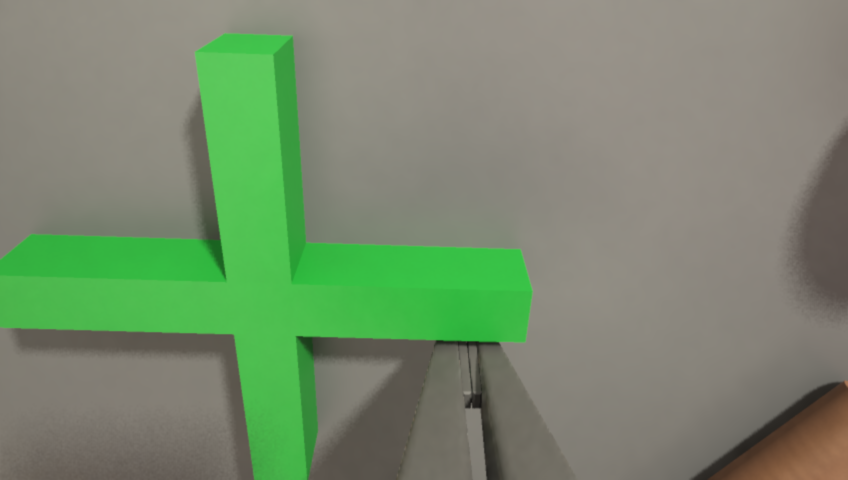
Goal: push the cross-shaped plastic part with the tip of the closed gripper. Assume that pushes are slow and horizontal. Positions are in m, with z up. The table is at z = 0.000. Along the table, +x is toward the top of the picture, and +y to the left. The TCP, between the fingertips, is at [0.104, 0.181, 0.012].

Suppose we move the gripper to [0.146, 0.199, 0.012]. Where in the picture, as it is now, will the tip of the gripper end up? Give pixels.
[388, 191]

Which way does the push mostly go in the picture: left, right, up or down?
up

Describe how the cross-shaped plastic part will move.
It slides, and turns counterclockwise by about 35° (seen from above).
